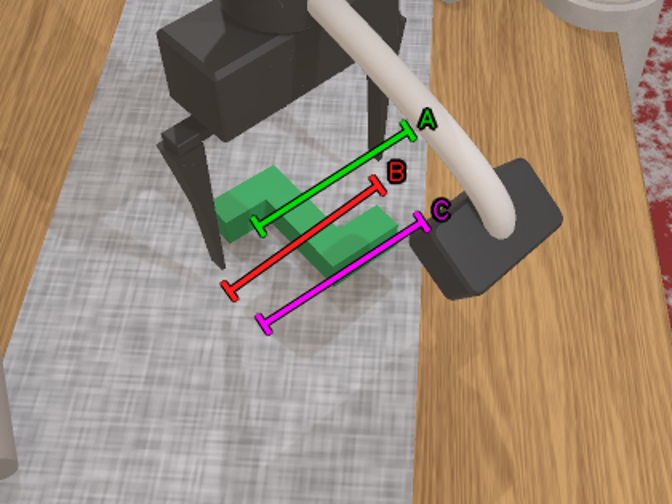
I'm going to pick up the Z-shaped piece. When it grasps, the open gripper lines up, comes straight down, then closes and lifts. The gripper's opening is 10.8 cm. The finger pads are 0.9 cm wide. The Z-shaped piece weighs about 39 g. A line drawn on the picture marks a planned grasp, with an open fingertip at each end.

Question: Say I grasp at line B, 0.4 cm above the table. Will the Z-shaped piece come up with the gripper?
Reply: Yes
